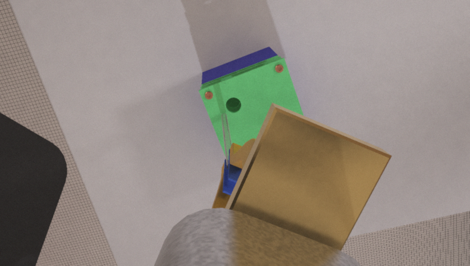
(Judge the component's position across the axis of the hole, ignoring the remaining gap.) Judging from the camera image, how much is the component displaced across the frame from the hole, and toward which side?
6.6 mm toward the left
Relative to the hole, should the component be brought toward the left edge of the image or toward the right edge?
It should be brought toward the right edge.
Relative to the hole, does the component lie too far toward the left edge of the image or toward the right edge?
It lies too far toward the left edge.
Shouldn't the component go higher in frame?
Yes
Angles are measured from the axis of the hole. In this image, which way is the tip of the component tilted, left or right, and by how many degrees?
Left, 2 degrees
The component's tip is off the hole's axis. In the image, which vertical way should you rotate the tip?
Down
